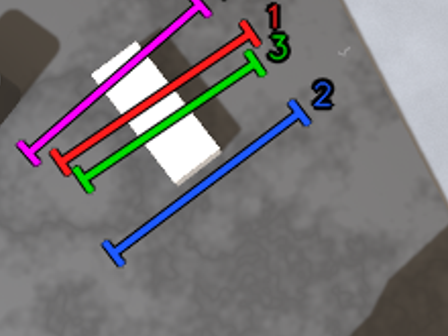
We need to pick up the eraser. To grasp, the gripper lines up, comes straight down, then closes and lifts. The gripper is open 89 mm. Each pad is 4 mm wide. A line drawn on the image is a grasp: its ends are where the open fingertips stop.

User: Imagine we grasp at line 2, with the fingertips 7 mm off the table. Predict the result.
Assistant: The fingers miss it, and close on air.
